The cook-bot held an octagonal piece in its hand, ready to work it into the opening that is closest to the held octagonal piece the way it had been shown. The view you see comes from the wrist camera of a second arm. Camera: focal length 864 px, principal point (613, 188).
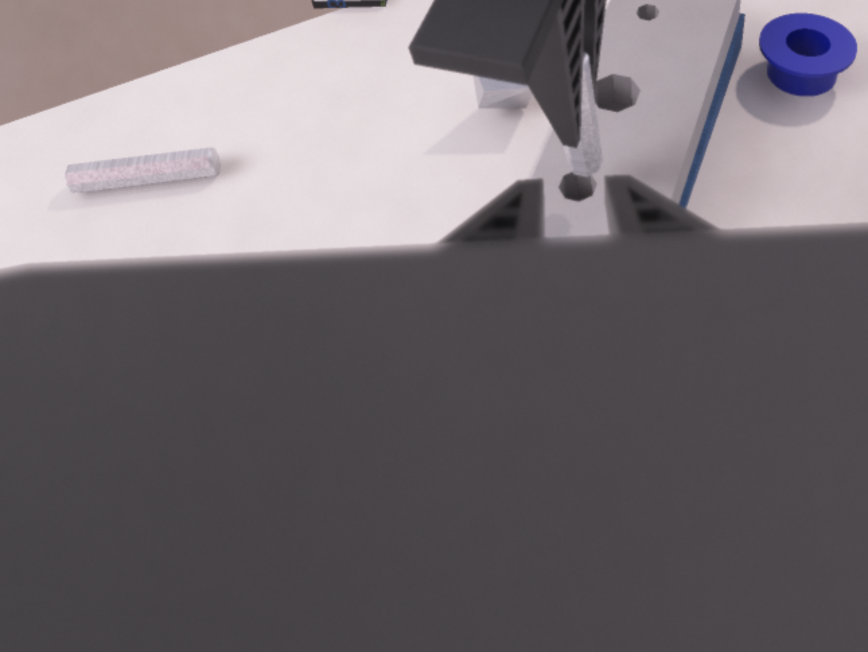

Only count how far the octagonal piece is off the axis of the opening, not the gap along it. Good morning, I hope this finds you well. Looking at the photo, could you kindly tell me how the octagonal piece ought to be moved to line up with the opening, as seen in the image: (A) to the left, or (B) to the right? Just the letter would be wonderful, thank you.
A
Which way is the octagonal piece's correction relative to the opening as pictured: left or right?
Left
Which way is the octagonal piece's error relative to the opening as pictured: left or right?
Right
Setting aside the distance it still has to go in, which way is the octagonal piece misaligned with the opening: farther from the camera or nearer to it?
Nearer
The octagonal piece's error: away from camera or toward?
Toward the camera.
